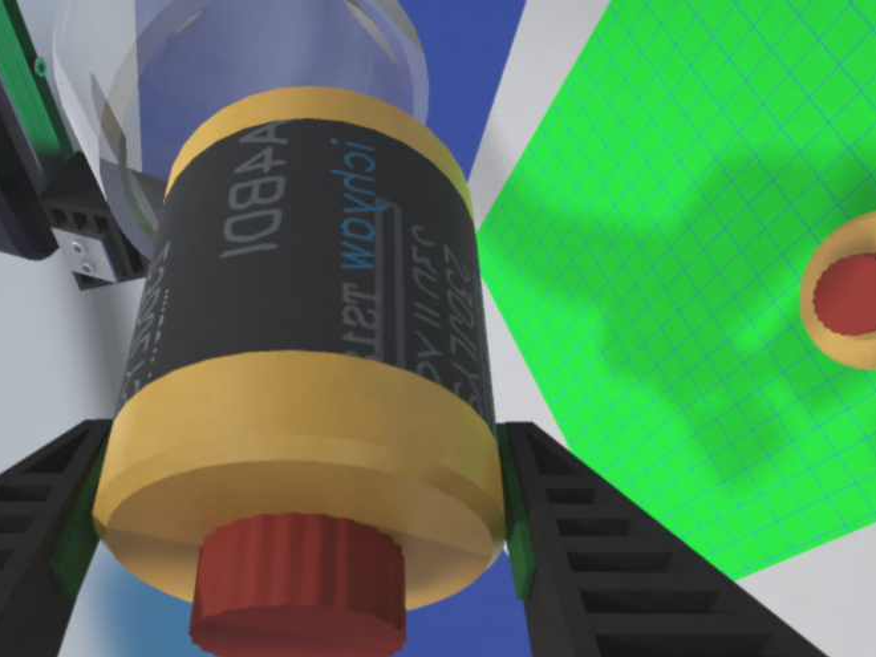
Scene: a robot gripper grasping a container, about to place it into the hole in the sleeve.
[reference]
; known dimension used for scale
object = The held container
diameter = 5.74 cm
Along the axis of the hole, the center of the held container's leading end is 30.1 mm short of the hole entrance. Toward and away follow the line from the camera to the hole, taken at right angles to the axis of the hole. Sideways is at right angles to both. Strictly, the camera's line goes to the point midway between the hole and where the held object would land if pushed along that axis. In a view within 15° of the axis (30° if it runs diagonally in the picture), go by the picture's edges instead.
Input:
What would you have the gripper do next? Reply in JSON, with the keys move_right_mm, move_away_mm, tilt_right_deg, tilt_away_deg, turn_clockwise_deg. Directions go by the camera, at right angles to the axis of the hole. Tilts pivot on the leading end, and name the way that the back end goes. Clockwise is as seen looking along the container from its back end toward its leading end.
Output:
{"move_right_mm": 0.6, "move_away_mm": 5.7, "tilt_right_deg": 24, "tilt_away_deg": 13, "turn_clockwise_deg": 0}
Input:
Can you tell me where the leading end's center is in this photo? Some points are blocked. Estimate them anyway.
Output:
(322, 227)
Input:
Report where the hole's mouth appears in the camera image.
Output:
(277, 153)
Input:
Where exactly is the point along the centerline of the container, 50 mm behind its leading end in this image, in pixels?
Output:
(309, 448)
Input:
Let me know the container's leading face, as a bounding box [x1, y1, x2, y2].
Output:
[179, 92, 462, 323]
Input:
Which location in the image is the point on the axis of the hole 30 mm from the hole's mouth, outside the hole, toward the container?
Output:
(336, 243)
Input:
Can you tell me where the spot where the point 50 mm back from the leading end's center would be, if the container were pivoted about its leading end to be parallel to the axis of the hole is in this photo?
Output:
(452, 425)
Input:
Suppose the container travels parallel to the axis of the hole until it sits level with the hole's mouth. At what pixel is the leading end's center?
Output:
(262, 135)
